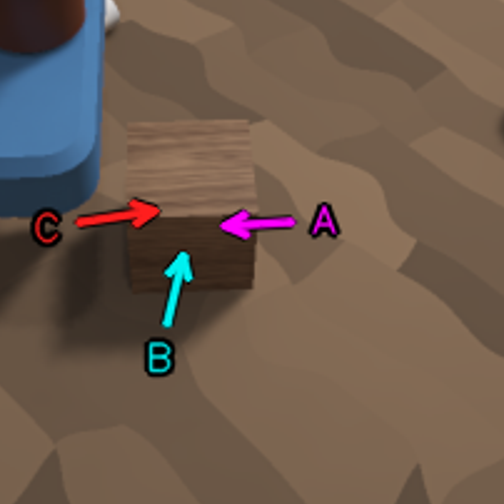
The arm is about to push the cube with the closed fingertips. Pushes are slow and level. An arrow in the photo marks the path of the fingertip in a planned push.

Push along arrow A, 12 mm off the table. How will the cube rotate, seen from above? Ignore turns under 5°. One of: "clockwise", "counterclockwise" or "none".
none
